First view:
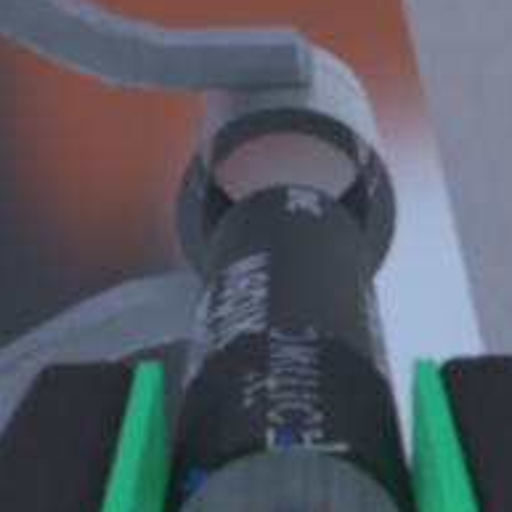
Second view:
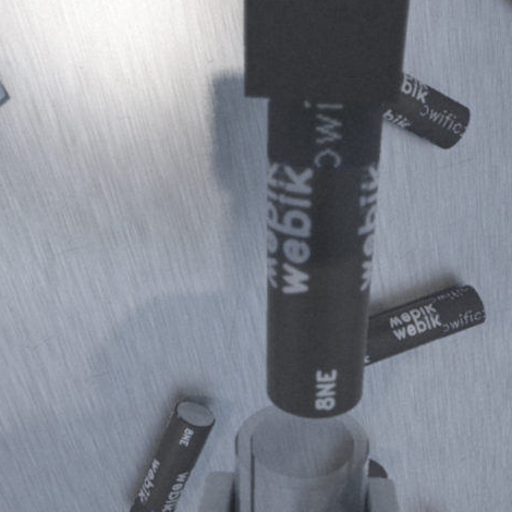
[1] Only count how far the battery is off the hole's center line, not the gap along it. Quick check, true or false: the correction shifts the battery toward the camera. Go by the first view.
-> True
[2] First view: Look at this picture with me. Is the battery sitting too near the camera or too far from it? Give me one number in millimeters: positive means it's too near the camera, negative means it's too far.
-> -1.9 mm
